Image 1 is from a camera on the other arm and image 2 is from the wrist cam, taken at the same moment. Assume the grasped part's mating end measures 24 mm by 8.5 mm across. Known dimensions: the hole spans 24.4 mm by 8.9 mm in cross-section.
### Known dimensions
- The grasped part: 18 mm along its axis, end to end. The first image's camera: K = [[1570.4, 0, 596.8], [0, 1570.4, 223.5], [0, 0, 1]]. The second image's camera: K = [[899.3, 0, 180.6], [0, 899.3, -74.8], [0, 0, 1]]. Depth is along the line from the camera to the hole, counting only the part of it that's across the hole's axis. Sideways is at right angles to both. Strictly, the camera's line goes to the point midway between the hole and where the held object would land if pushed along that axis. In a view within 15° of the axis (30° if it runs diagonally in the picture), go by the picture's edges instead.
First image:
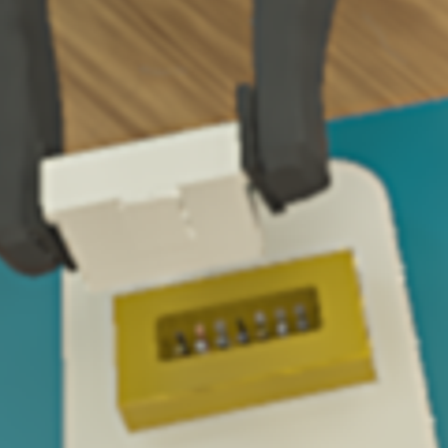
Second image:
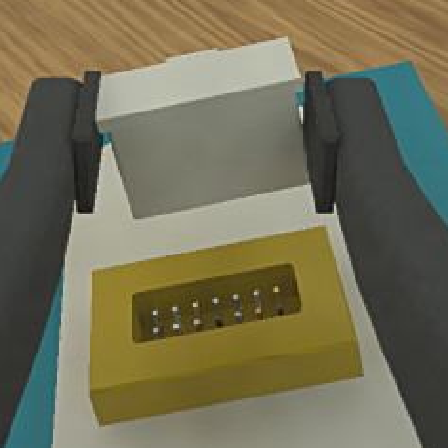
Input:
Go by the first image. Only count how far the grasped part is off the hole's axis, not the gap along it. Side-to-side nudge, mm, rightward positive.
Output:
5 mm
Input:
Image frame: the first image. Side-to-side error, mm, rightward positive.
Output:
-5 mm
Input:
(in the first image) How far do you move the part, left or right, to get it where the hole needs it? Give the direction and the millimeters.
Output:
5 mm right
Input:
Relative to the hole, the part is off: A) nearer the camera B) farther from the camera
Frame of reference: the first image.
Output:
A
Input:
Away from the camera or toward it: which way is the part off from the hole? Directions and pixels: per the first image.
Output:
toward
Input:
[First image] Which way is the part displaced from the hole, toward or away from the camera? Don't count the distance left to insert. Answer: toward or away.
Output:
toward
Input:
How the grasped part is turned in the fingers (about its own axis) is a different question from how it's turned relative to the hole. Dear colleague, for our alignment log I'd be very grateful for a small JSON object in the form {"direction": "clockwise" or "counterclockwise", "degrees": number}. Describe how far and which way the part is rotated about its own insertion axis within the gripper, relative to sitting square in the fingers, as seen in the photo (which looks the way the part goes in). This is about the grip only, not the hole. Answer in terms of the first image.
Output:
{"direction": "counterclockwise", "degrees": 5}
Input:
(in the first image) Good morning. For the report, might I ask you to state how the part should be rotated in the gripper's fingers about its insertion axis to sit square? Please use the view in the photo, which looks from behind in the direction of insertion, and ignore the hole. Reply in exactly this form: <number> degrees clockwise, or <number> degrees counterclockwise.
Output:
5 degrees clockwise
